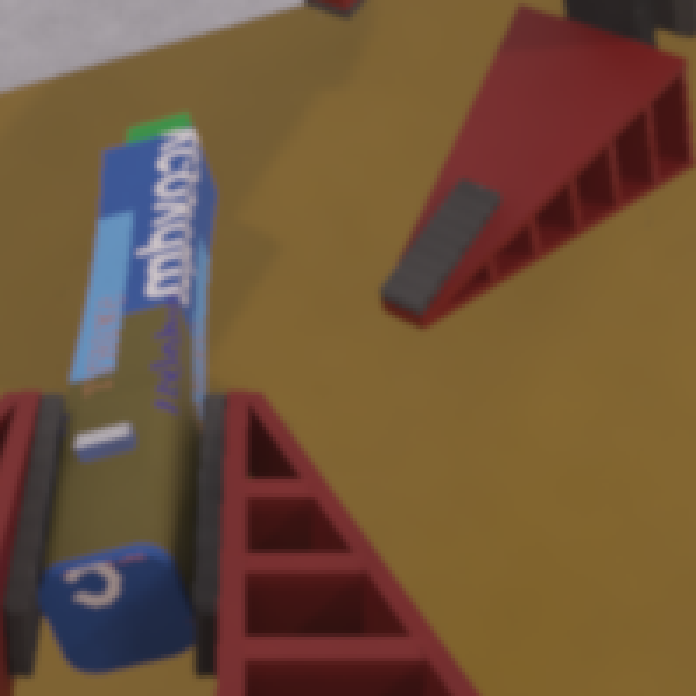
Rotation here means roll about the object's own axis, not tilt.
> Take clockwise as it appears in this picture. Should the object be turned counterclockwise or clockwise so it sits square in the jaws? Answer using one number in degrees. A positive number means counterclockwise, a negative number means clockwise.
-17.2
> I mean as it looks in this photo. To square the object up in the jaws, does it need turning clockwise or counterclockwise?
Clockwise
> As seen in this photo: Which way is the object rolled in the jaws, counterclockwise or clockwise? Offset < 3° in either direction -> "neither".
Counterclockwise
